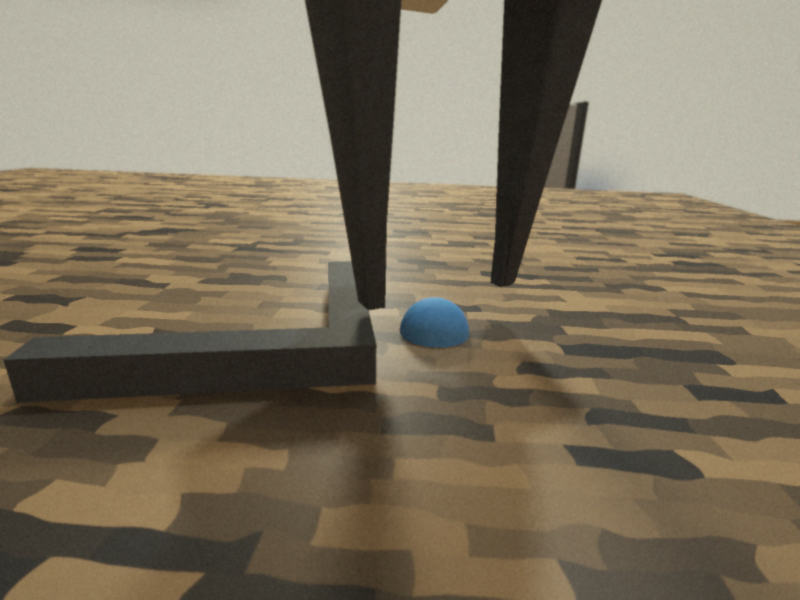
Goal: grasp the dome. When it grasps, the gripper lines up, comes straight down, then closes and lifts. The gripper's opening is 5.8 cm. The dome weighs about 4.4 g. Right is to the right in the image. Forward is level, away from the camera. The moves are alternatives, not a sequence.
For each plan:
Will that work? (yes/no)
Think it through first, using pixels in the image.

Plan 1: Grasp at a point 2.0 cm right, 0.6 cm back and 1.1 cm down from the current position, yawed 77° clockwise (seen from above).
Open fingertips: (439, 305) and (551, 349)
Their height above the table: 0.7 cm
Way in: a finger hits the dome at (433, 303).
Answer: no

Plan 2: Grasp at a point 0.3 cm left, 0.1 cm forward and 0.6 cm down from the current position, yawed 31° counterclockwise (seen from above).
Open fingertips: (400, 331) and (459, 288)
Their height above the table: 1.2 cm
Way in: clear.
The fingers overlap it by 0.4 cm from their tips.
They meet a corner or a slope.
That's too steep for friction to hold.
Answer: no
